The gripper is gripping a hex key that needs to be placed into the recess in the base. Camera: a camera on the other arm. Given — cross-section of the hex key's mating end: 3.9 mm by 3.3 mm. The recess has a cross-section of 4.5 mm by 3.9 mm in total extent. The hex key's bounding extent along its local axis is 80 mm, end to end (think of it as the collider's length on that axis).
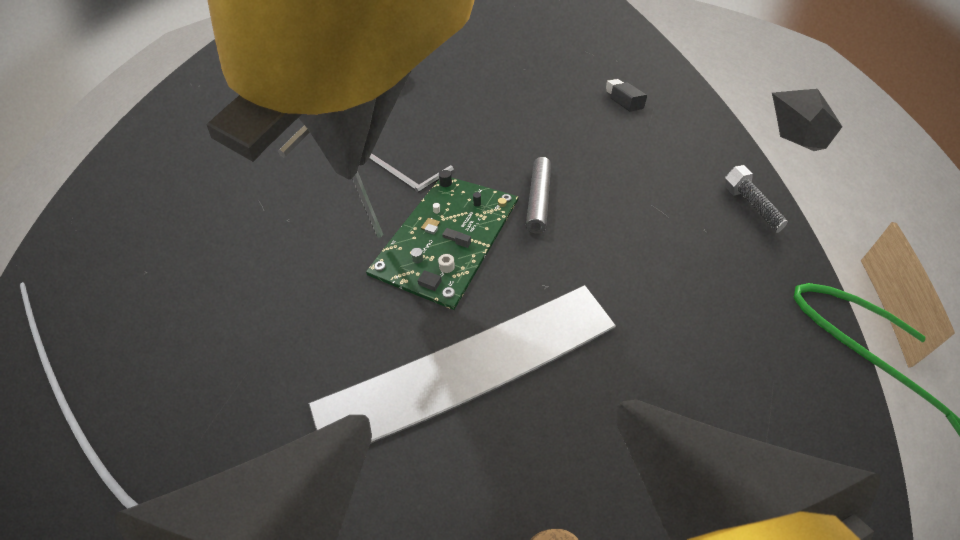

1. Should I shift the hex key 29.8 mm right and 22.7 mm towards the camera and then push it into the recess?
No. Swing the hex key's top 5° right and 3° away from the camera, pivoting on its tip. Then make that move, and push it straight in.
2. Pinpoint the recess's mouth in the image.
(446,259)
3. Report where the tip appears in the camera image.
(379,235)
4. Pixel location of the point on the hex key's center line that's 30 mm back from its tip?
(362,194)
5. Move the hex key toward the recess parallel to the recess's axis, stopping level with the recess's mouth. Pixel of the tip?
(381,239)
